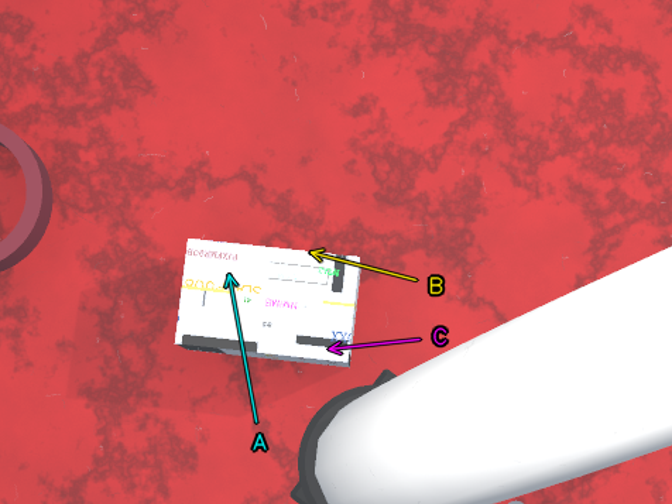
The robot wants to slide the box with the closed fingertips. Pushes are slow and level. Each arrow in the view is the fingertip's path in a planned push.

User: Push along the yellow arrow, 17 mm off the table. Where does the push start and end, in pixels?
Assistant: From [416, 280] to [311, 252]

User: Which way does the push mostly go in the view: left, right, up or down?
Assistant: left

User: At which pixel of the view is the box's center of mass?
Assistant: [270, 304]

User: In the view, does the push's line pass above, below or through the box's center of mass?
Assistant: Above it

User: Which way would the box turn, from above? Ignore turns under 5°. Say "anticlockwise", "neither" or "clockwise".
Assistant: anticlockwise
